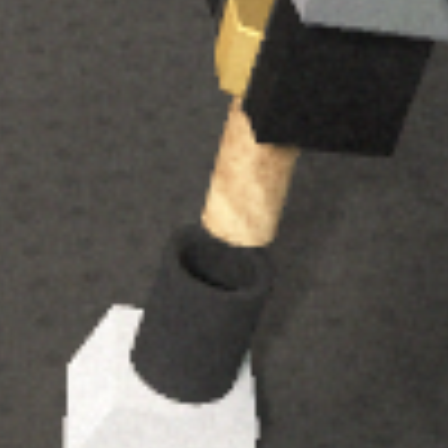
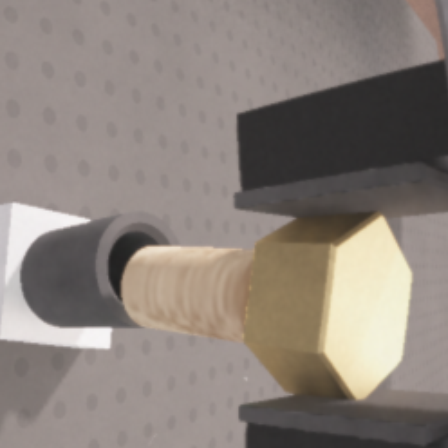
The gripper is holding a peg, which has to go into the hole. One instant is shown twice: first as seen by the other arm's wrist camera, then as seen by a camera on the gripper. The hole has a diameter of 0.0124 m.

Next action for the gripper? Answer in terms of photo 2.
Swing the peg's tail end 6.5° up in the image, pivoting on its tip. Move the peg 3 mm up in the image and 3 mm away from the camera. Then slide it straight in.

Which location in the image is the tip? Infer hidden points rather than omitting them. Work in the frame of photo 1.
(239, 224)

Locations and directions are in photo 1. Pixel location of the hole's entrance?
(220, 259)

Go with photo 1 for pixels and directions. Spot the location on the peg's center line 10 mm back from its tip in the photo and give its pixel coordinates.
(253, 171)

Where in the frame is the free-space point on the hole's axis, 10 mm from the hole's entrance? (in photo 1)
(237, 211)

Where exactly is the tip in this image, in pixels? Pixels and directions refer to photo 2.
(152, 287)

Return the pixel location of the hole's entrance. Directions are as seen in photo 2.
(143, 269)

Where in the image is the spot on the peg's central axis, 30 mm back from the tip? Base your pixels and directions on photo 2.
(322, 303)

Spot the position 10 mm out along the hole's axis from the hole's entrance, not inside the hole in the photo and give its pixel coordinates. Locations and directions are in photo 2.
(187, 264)

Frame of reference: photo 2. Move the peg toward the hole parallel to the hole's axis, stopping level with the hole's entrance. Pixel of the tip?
(131, 288)

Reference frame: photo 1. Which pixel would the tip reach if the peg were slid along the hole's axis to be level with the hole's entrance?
(230, 248)

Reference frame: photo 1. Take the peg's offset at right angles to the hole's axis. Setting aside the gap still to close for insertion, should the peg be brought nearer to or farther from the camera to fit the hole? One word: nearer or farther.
nearer

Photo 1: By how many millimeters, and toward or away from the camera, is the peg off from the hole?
4 mm away from the camera.

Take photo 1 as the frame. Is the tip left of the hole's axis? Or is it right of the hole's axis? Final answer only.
Right

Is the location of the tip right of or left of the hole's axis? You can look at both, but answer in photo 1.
Right

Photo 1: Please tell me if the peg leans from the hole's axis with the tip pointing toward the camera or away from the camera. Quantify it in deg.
Toward, 5.3°
